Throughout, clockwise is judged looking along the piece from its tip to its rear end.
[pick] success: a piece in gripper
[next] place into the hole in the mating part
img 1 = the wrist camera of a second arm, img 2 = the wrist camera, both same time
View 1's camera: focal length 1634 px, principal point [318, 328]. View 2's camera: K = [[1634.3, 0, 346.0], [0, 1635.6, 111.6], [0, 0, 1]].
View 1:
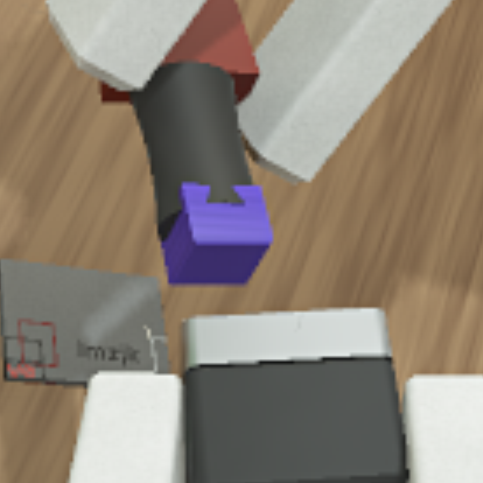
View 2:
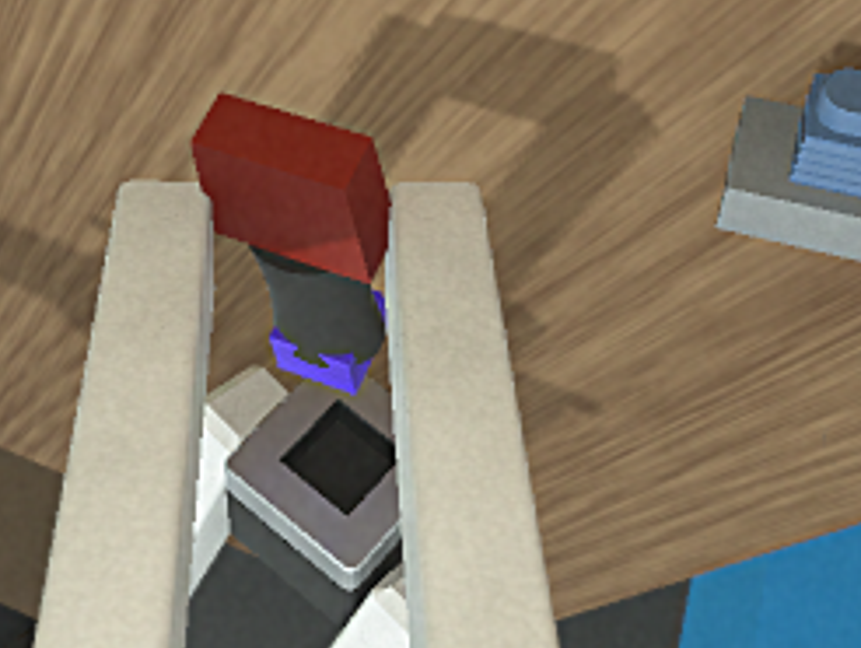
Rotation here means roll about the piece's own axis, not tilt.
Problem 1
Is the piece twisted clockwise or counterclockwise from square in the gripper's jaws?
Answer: Counterclockwise
